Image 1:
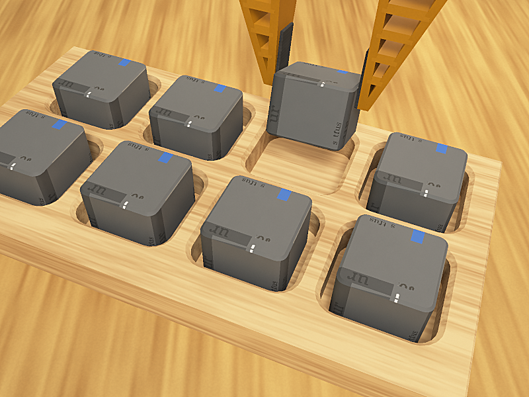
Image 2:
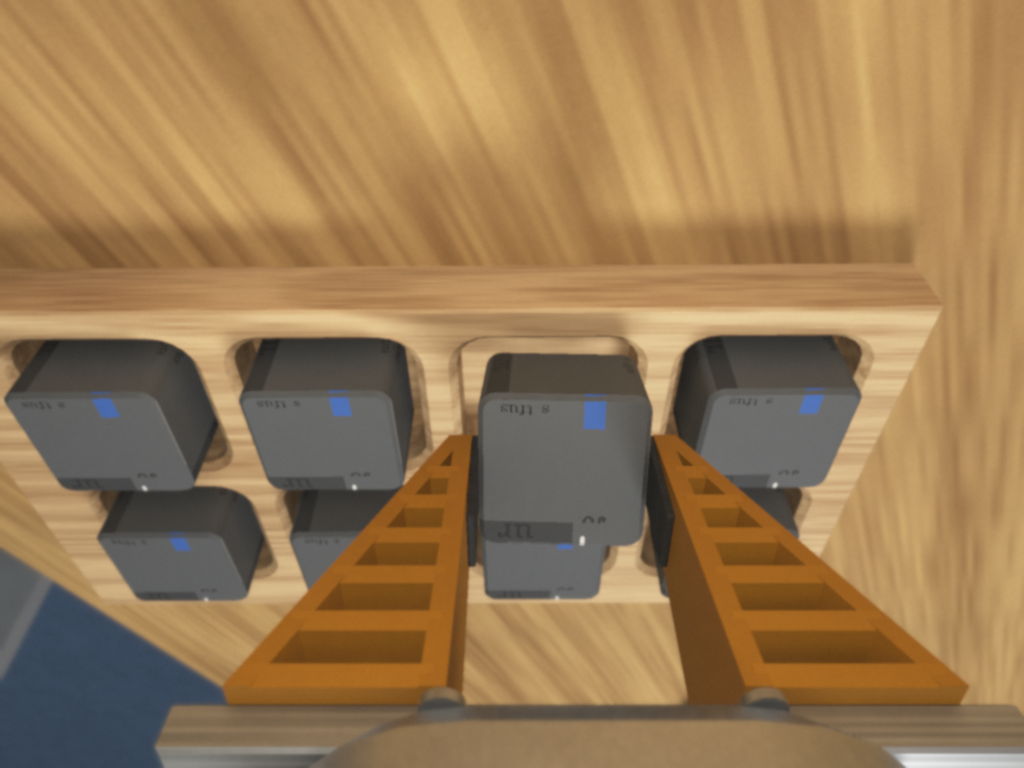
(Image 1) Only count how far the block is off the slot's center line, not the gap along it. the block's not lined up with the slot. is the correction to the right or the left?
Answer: to the left

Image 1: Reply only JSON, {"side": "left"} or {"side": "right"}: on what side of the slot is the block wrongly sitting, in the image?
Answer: {"side": "right"}

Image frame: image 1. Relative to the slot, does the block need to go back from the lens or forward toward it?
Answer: Forward toward the lens, 3.3 mm.

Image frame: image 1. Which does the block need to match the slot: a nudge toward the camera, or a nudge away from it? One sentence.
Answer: It needs a nudge toward the camera.

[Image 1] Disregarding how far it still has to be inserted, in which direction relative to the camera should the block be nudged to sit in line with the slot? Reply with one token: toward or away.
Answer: toward

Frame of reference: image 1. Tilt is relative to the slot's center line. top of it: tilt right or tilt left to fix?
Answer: left

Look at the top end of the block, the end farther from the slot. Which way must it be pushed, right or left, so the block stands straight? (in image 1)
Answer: Left

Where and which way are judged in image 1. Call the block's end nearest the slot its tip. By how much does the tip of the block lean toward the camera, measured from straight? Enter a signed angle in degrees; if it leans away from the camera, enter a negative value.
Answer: 21.8°

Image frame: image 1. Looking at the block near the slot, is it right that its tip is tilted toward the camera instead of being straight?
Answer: Yes
